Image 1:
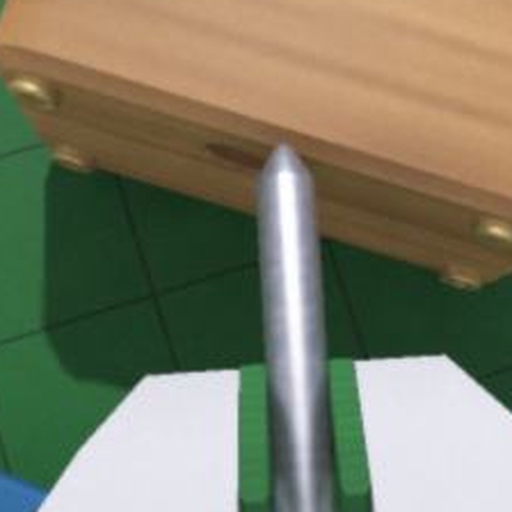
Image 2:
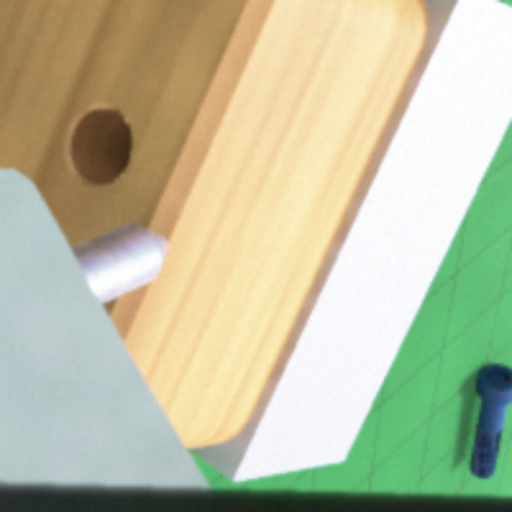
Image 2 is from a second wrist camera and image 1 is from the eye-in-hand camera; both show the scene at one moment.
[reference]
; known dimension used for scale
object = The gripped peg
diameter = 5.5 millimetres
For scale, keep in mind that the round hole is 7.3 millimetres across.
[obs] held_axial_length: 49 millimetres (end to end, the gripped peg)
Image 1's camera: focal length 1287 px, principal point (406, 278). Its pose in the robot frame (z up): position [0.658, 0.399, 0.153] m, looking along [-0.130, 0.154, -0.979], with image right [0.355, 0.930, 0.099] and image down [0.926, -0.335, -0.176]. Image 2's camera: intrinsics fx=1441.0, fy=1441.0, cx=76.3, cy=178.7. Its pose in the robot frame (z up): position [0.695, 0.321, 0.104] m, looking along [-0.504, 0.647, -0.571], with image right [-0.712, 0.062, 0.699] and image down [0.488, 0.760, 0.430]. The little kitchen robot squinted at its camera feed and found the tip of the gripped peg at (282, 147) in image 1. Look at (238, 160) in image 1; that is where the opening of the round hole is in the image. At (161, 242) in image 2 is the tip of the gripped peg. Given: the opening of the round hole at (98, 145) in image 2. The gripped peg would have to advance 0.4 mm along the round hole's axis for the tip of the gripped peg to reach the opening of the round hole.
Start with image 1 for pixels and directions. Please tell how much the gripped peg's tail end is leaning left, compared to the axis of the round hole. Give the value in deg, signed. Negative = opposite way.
-20
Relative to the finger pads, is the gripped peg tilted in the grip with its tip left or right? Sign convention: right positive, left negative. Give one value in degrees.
0
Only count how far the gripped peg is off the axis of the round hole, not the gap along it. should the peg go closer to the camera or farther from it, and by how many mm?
farther from the camera, 11.4 mm
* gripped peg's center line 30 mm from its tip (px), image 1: (303, 474)
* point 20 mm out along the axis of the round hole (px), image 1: (176, 348)
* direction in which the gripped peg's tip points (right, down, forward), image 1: [-0.08, -0.98, 0.18]
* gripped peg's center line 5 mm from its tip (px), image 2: (124, 258)
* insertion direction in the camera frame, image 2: [0.61, 0.07, 0.79]
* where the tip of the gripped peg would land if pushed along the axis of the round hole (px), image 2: (164, 242)
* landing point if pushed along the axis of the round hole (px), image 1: (284, 143)
